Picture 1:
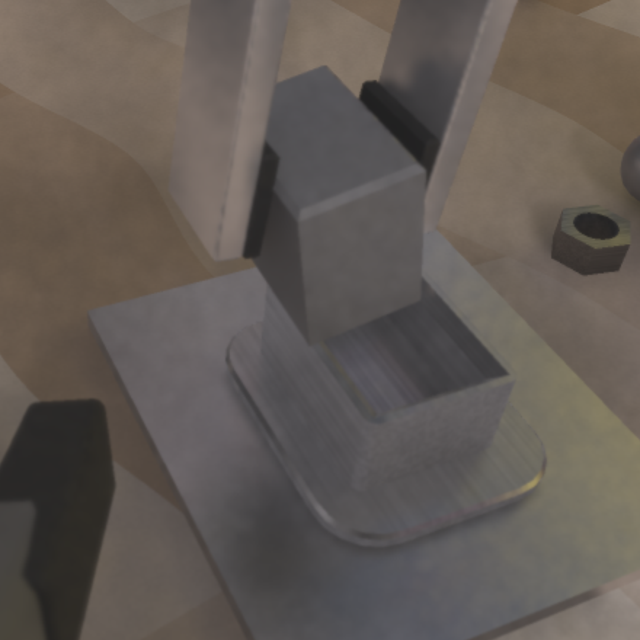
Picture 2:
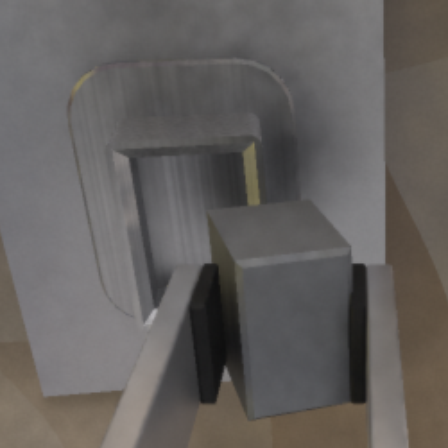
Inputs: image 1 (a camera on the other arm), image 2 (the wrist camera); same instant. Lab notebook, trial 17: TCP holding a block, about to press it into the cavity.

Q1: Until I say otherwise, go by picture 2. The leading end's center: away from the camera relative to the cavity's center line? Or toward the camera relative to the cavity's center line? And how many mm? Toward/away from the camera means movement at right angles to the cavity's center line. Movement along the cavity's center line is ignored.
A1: away, 1.7 mm

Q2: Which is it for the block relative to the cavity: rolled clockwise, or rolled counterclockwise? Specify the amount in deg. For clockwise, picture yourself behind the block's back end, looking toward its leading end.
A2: clockwise, 1 degree

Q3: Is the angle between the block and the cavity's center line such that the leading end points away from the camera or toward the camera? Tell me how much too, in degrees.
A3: away, 2 degrees

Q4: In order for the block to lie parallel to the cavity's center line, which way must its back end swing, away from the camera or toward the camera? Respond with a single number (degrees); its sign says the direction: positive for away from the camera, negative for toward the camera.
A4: 2

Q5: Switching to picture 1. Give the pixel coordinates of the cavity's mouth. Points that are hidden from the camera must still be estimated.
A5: [386, 325]

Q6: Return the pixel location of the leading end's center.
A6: [322, 269]

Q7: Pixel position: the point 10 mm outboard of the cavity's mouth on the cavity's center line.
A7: [398, 272]

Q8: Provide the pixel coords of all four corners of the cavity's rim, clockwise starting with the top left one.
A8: [290, 285], [392, 258], [490, 369], [379, 404]

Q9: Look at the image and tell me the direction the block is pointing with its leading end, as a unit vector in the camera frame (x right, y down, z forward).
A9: [0.15, 0.60, 0.79]

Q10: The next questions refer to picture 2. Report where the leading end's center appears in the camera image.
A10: [263, 278]

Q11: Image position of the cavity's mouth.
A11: [196, 238]

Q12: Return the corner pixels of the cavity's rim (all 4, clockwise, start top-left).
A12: [127, 161], [242, 155], [257, 306], [153, 313]

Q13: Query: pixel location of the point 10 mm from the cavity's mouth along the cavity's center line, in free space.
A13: [194, 261]

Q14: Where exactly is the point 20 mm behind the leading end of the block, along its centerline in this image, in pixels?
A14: [294, 331]

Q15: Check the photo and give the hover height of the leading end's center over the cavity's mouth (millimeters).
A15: 11.6 mm

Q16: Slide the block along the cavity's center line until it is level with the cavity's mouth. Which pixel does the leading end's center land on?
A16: [261, 250]

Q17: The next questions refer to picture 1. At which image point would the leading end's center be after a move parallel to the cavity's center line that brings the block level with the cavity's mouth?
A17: [313, 331]
